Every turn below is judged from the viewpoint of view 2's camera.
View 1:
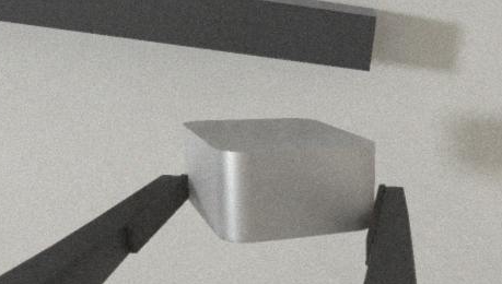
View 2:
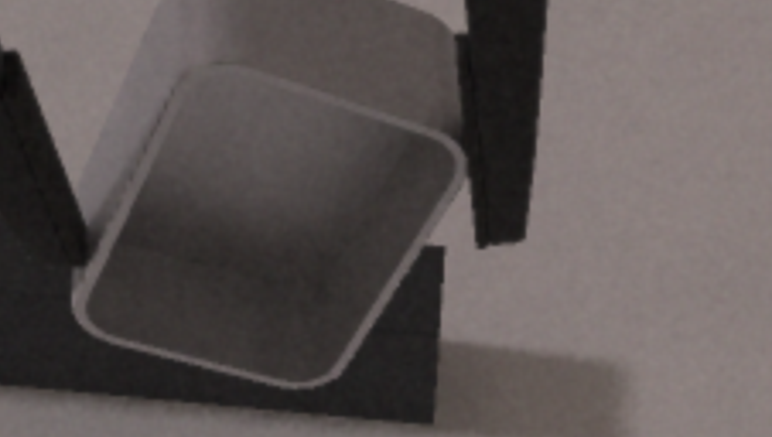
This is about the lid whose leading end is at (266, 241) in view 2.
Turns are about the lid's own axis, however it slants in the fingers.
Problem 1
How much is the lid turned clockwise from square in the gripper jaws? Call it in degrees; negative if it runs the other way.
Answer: 29.0
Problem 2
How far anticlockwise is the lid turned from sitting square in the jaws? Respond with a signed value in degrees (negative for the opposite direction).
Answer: -29.0
